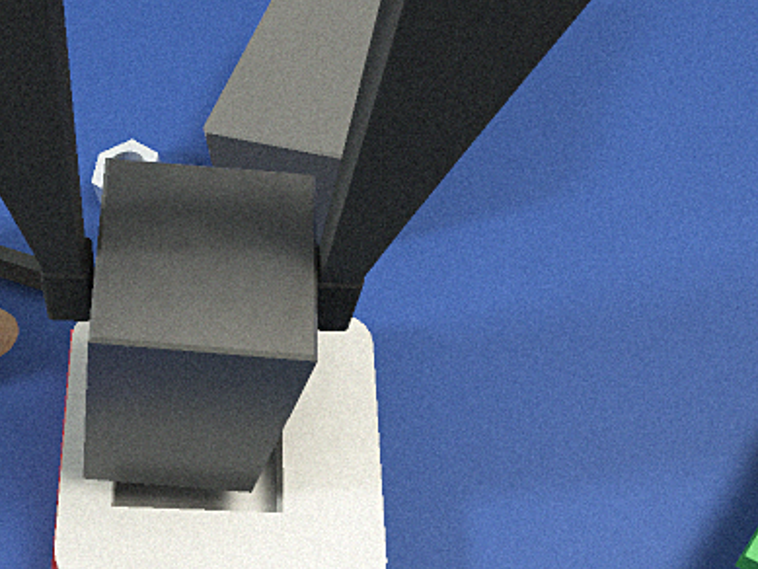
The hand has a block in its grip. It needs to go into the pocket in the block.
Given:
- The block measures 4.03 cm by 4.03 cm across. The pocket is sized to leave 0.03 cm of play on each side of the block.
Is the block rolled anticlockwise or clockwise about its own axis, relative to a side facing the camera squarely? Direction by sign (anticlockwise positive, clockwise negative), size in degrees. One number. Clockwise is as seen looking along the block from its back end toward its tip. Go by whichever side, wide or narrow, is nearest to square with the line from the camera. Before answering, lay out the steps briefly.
Across its tip, its midline runs from (92, 404) to (249, 417)
Square to the camera, that would run from (94, 393) to (248, 428)
So it's rolled about 9° anticlockwise
=> 9

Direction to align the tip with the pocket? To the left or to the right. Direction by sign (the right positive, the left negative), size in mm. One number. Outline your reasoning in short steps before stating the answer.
Tip at (171, 410), pocket at (198, 432)
Gap along the axis ≈ 2.2 mm
Pushed straight in, it lands at (170, 414)
Its miss has a component of 28.9 px to the left
Scale that way ≈ 4.05 px/mm
Offset = 28.9 / 4.05 = 7.1 mm
=> 7.1

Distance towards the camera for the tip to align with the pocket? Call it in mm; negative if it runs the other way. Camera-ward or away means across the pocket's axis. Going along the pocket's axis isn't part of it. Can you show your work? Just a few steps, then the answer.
Tip at (171, 410), pocket at (198, 432)
Gap along the axis ≈ 2.2 mm
Pushed straight in, it lands at (170, 414)
Its miss has a component of 15.7 px further from the camera
Scale that way ≈ 3.62 px/mm
Offset = 15.7 / 3.62 = 4.3 mm
=> 4.3

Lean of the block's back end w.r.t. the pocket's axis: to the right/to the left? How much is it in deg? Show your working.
Tip at (171, 410)
50 mm back along its center line: (196, 301)
If it were straight, that would be at (175, 295)
The difference has a component of 20.7 px to the right
At about 5.05 px/mm, that's 20.7 / 5.05 = 4.1 mm
Its back end leans asin(4.1 / 50) = 5° that way, so its tip points to the left
=> 5° right

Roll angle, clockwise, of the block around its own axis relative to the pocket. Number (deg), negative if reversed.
1

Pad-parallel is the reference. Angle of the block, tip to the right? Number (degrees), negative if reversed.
-5

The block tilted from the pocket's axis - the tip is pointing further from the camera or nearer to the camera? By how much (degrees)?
1° further

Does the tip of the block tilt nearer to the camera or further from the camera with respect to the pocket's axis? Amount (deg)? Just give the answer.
1° further
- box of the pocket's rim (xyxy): [111, 358, 283, 513]
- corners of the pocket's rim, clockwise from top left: (120, 358), (281, 362), (283, 513), (111, 506)
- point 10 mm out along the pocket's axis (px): (200, 414)
